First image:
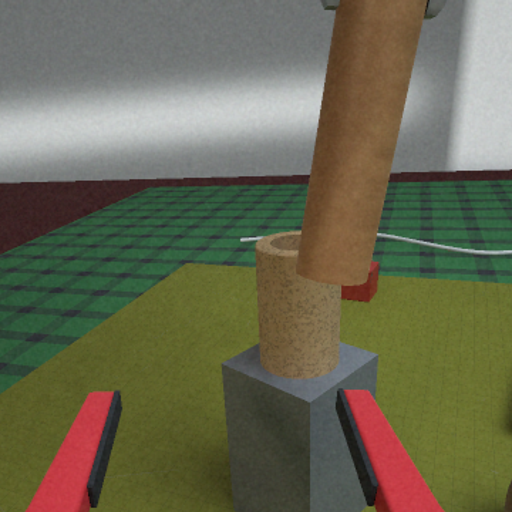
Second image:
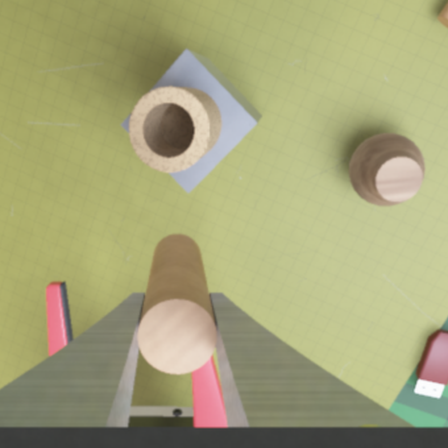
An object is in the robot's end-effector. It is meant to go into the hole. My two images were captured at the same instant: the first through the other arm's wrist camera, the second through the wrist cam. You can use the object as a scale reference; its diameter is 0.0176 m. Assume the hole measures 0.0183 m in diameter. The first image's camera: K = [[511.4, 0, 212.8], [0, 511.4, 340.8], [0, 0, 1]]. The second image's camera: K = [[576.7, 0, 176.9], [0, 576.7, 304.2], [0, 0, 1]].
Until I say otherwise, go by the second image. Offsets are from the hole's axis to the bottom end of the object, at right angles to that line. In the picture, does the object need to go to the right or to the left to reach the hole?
It needs to go to the left.
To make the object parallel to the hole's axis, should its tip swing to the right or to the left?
Right
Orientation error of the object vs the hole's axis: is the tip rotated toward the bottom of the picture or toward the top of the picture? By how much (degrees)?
4° down
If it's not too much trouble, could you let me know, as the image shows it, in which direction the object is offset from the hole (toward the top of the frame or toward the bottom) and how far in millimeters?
Toward the bottom of the frame, 44 mm
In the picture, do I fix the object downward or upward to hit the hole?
Fix it upward in the picture.
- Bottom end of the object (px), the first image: [330, 274]
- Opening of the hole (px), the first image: [298, 241]
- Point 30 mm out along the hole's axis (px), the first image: [297, 144]
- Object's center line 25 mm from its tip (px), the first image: [350, 168]
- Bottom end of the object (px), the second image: [177, 257]
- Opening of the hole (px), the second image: [168, 130]
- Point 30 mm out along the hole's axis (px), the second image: [150, 136]
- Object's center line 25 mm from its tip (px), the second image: [177, 273]
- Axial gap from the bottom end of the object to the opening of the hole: 0.4 cm
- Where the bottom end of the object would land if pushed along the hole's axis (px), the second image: [179, 254]
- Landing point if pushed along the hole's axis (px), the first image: [330, 289]
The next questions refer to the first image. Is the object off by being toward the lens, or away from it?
Toward the lens, 43 mm.
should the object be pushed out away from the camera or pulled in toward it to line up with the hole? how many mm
pushed out away from the camera, 43 mm
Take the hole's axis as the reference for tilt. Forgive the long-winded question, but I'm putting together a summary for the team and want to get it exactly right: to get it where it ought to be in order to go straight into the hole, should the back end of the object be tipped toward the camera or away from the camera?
Toward
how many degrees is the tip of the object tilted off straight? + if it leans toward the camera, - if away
+5°
